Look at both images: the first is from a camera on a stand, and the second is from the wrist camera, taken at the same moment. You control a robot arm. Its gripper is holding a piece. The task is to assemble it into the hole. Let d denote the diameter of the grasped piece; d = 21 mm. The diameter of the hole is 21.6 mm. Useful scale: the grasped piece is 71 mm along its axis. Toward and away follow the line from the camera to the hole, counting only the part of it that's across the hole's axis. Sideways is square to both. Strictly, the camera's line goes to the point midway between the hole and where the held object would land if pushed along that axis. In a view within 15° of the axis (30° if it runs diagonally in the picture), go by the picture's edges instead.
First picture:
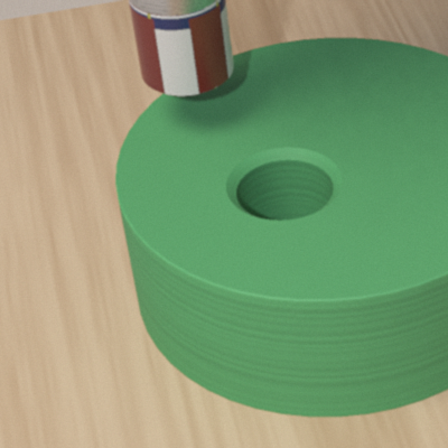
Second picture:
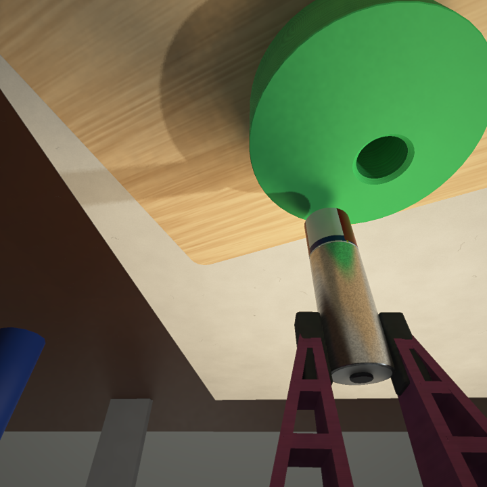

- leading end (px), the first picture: (187, 70)
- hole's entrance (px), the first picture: (284, 182)
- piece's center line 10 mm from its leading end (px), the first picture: (182, 32)
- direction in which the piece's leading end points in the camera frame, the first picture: [0.01, 0.74, 0.67]
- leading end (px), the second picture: (326, 223)
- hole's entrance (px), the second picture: (382, 161)
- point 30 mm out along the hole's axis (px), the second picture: (405, 206)
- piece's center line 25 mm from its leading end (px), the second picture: (335, 265)
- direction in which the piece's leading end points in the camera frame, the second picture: [0.02, -0.75, 0.67]
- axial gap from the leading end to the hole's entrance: 13.0 mm
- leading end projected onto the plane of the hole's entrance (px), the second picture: (322, 205)
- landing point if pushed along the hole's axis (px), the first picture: (194, 116)
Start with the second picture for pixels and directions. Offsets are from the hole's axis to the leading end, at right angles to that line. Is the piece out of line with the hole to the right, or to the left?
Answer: left
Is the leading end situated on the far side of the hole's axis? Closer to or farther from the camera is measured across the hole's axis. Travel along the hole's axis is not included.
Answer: yes
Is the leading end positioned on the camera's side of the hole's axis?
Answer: no
